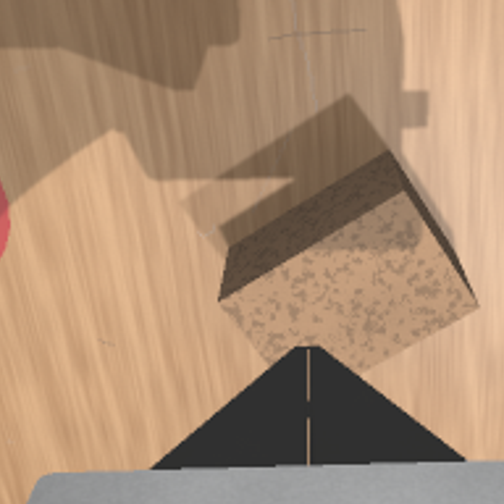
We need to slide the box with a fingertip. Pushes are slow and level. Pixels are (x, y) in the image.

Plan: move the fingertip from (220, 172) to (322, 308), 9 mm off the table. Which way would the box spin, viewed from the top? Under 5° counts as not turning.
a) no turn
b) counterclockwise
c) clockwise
b
